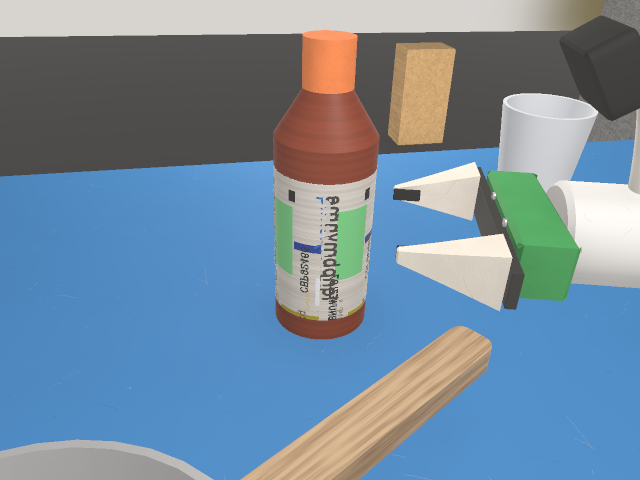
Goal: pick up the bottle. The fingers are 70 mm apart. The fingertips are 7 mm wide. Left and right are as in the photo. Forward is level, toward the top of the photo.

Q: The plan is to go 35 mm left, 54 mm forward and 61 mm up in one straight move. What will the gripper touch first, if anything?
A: The bottle
